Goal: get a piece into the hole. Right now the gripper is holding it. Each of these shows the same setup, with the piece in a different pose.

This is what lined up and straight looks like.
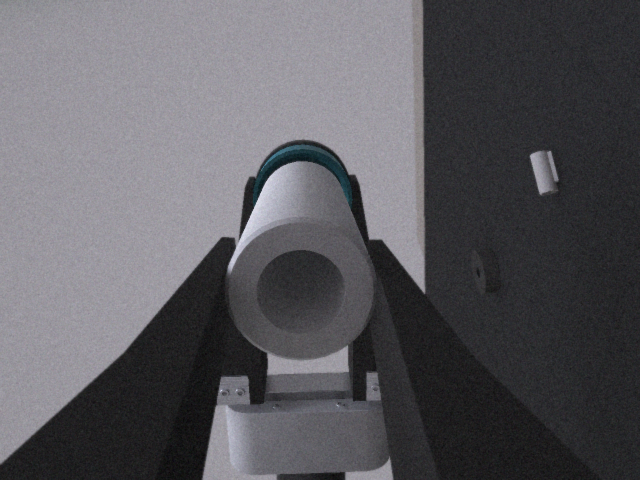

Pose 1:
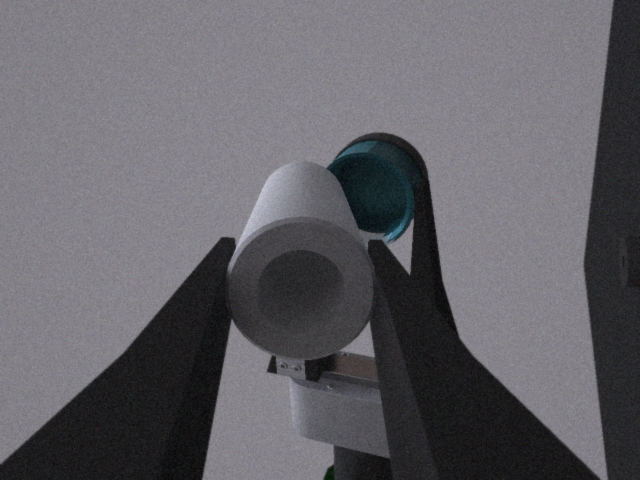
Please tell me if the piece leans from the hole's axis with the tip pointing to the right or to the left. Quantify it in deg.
Left, 20 deg
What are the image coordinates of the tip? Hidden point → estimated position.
(302, 203)
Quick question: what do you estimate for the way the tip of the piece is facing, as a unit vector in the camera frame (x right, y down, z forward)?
[-0.03, -0.26, 0.97]

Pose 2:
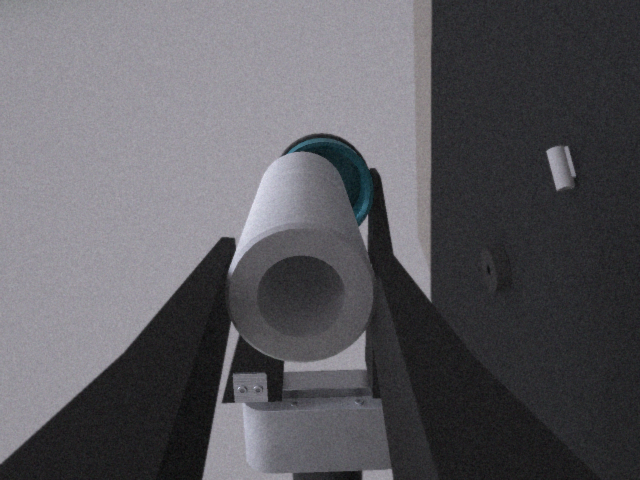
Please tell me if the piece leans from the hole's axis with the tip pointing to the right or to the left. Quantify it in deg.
0 deg
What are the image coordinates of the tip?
(302, 194)
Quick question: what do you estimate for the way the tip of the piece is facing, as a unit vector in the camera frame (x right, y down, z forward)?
[-0.03, -0.31, 0.95]

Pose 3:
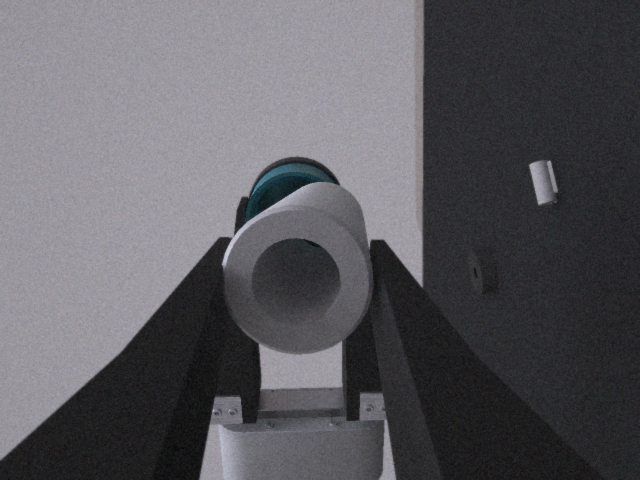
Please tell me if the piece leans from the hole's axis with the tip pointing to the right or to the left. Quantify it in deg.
Right, 5 deg
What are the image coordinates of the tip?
(322, 224)
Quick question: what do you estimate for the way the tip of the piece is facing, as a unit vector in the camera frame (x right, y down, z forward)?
[0.06, -0.16, 0.99]

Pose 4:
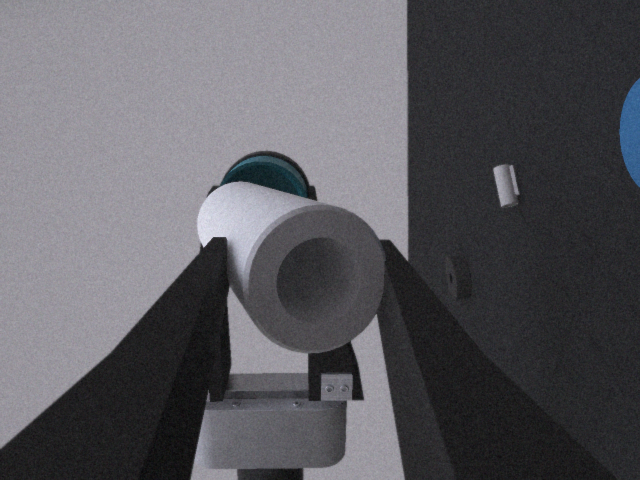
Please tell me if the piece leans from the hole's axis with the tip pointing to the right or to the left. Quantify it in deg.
Left, 17 deg
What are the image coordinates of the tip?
(240, 224)
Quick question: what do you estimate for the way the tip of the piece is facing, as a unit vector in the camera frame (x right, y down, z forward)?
[-0.31, -0.15, 0.94]

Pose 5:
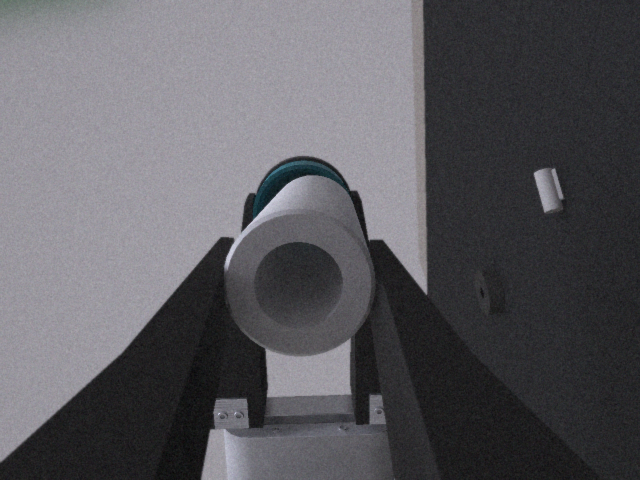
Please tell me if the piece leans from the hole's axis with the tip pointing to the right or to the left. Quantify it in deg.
Right, 3 deg
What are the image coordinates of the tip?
(313, 217)
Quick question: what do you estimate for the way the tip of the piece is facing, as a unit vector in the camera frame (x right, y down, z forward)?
[0.02, -0.19, 0.98]

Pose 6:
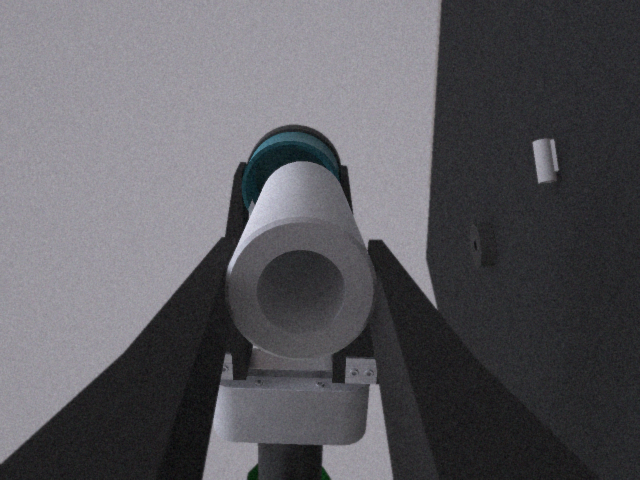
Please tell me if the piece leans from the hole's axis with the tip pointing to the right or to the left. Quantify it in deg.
Left, 1 deg
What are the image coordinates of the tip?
(302, 203)
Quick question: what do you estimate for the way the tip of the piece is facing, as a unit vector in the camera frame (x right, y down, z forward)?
[-0.03, -0.26, 0.97]

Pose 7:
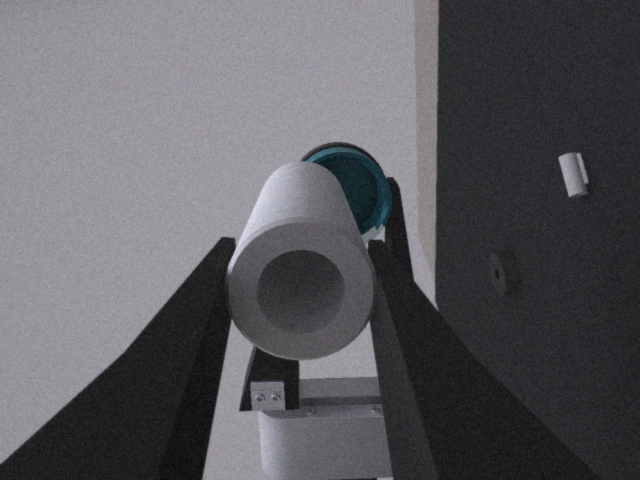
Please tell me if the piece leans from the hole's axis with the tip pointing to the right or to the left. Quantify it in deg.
0 deg
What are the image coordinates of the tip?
(302, 203)
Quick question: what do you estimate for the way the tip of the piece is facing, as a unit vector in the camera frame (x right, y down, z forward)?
[-0.03, -0.26, 0.97]
